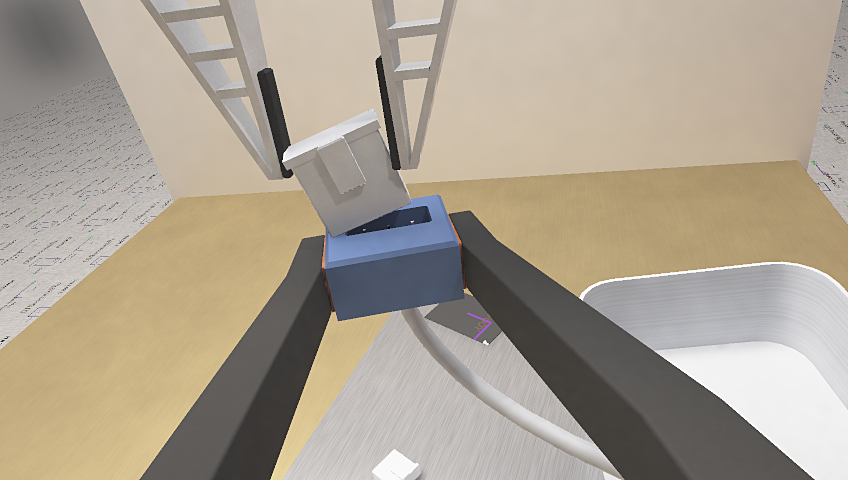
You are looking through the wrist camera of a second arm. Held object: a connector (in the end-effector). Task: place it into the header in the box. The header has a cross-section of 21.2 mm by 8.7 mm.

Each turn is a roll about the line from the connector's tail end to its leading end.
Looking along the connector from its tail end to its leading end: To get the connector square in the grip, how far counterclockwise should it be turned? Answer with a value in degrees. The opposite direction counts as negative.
-16.9

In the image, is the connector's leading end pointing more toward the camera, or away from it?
away

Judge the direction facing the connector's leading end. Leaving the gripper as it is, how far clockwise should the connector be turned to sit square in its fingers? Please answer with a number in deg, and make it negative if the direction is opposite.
-16.9
